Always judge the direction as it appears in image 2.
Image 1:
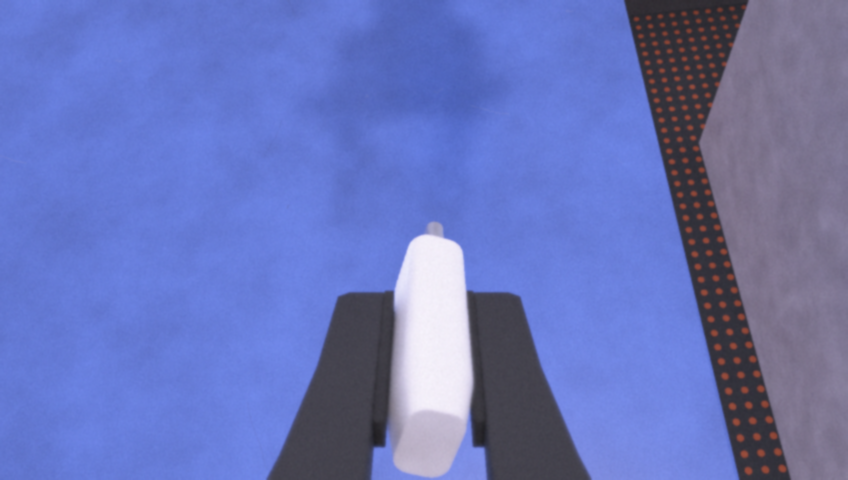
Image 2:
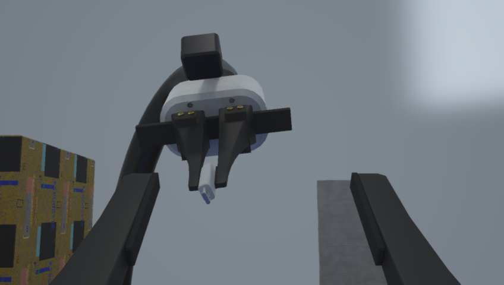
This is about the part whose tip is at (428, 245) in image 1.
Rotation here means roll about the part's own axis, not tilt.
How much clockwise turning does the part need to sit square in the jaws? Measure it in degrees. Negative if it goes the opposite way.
+16.6
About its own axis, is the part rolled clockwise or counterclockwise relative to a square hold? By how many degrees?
16.6° counterclockwise
